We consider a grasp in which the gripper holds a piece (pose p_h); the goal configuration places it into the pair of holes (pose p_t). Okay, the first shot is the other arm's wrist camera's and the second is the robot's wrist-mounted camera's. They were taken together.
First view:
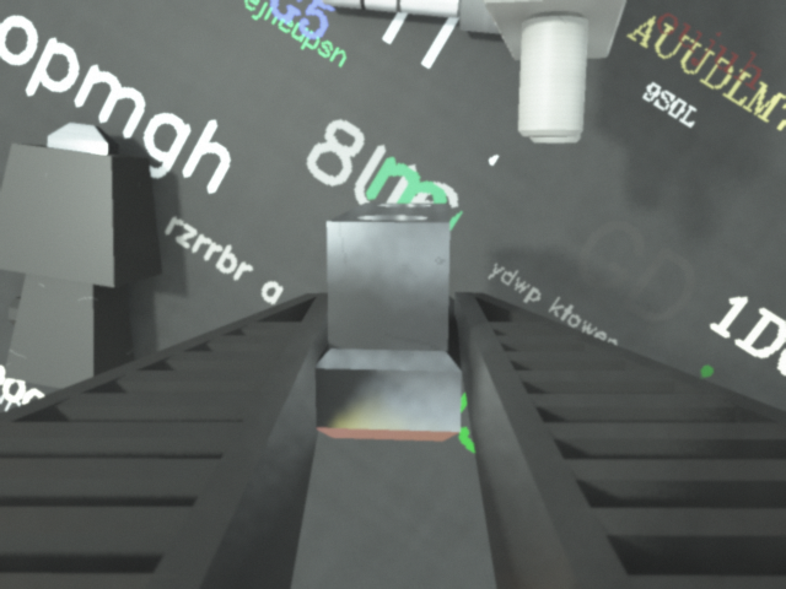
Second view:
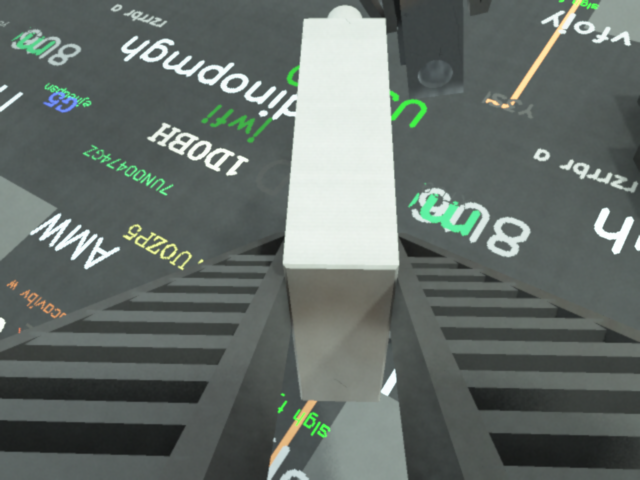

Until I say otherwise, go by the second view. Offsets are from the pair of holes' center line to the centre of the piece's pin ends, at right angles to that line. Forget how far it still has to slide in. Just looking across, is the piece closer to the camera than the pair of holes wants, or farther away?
farther away
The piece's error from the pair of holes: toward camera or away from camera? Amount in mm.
Away from camera, 2.5 mm.
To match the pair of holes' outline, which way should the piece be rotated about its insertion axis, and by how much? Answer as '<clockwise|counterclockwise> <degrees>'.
counterclockwise 10
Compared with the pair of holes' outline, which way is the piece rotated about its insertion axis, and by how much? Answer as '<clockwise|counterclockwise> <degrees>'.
clockwise 10
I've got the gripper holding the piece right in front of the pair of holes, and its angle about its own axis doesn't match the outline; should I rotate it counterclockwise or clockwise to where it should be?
Rotate it 10° counterclockwise.
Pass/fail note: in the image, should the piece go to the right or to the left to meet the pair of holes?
To the right
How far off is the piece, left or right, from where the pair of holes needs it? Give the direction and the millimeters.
19.7 mm left
